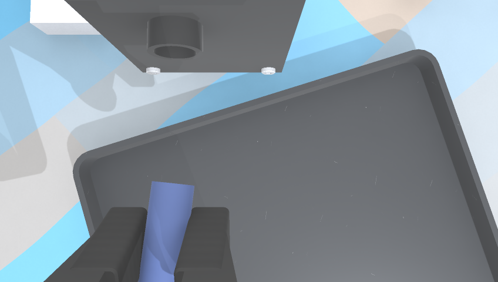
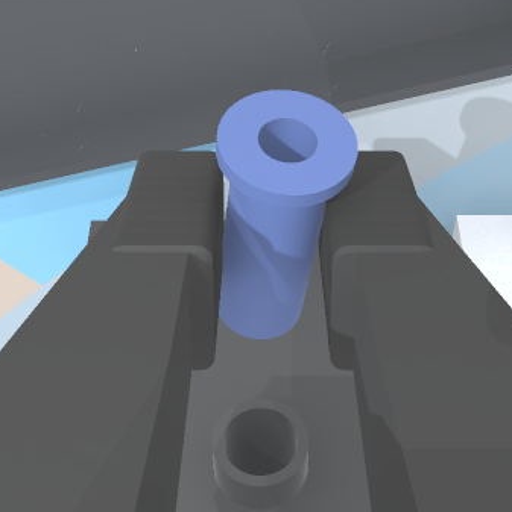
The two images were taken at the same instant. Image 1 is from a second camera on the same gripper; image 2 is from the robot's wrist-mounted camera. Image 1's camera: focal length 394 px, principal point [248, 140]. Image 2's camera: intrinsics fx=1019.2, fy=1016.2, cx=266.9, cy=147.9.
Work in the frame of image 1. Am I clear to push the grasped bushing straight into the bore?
Not yet. Swing the grasped bushing's rear end 7° right and 2° away from the camera, pivoting on its tip. Then push it straight in.
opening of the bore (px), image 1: [175, 52]
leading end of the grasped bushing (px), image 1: [173, 183]
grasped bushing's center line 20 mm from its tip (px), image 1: [163, 262]
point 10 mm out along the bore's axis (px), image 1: [174, 89]
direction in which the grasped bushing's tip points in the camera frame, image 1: [0.10, -0.99, 0.13]
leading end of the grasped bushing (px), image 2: [258, 301]
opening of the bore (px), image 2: [260, 440]
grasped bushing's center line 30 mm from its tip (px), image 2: [286, 145]
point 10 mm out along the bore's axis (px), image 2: [260, 405]
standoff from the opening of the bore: 34.9 mm
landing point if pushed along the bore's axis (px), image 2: [260, 440]
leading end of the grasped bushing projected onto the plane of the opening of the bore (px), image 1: [175, 52]
